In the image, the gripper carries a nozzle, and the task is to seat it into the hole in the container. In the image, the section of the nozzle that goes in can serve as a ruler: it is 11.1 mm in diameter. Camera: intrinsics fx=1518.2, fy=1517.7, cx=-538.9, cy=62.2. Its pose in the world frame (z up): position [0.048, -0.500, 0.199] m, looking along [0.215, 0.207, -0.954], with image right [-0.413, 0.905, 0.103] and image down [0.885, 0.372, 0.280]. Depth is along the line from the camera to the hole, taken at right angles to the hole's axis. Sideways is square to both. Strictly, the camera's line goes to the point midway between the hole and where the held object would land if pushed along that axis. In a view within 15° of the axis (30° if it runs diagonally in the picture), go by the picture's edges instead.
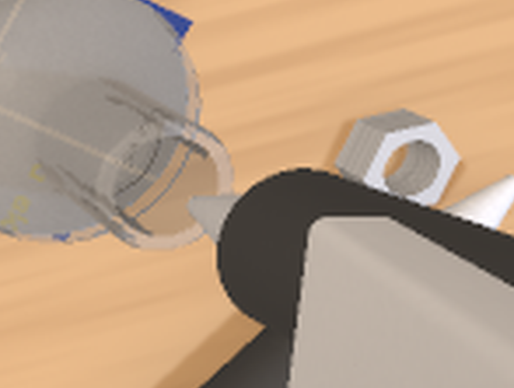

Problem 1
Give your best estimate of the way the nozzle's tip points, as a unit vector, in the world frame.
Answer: [0.11, 0.11, -0.99]
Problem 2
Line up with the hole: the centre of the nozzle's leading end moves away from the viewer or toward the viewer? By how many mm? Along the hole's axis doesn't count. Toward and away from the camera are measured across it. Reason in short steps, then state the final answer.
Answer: Tip at (197, 205), hole at (166, 187)
Gap along the axis ≈ 5.6 mm
Pushed straight in, it lands at (173, 189)
Its miss has a component of 6.8 px away from the viewer
Scale that way ≈ 8.23 px/mm
Offset = 6.8 / 8.23 = 0.8 mm
Final answer: 0.8 mm toward
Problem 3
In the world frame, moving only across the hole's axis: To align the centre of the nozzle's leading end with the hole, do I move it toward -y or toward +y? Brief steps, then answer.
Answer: Move toward the bottom of the picture ≈ 0.3 mm, along [0.99, -0.16, -0.02]
Move away from the viewer ≈ -0.8 mm, along [0.17, 0.98, 0.10]
y: 0.3 × -0.16 + -0.8 × 0.98 = -0.8 mm
Final answer: -y
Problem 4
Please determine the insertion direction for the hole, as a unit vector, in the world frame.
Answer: [0.00, 0.10, -0.99]
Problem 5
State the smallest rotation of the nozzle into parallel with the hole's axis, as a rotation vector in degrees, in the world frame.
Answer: [0, 6, 1]
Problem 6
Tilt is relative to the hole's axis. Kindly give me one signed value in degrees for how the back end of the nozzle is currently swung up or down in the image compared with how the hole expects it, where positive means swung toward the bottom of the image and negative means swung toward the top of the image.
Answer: -6°
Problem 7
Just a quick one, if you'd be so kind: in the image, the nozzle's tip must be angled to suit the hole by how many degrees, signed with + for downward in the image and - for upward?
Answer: -6°
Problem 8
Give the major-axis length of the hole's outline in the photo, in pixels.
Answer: 109
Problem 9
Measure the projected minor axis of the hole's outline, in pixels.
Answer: 95
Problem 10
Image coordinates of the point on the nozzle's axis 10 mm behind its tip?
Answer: (248, 228)
